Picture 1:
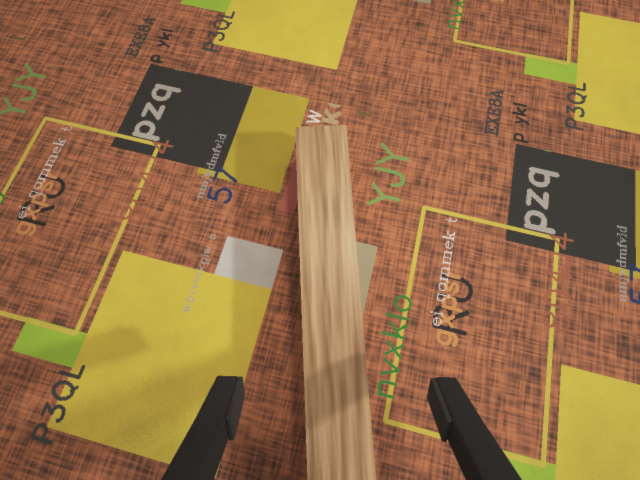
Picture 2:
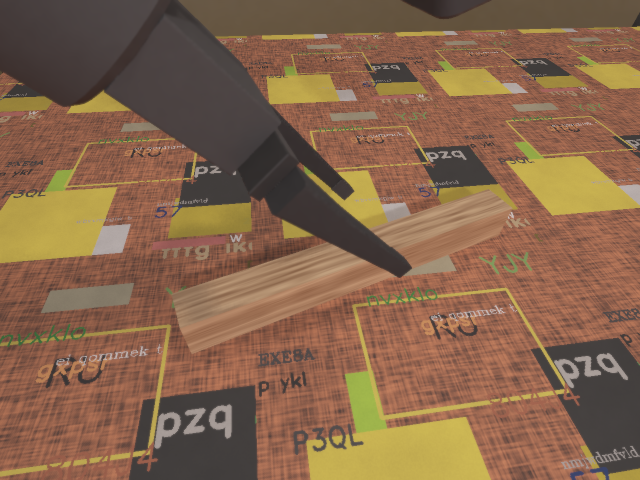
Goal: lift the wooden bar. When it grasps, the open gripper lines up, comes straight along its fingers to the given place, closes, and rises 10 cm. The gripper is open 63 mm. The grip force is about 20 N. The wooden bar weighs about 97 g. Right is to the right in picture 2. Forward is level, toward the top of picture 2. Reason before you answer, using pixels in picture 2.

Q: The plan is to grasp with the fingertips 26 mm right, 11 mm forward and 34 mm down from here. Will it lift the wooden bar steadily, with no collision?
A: Open fingertips: (379, 222) and (426, 284)
Their height above the table: 9 mm
Way in: clear.
The fingers overlap it by 28 mm from their tips.
Width at the pads: 24 mm
Once gripped, the pads press on it head-on.
Weight: about 97 g
Center of mass: (360, 260)
The pads can hold that.
Answer: Yes
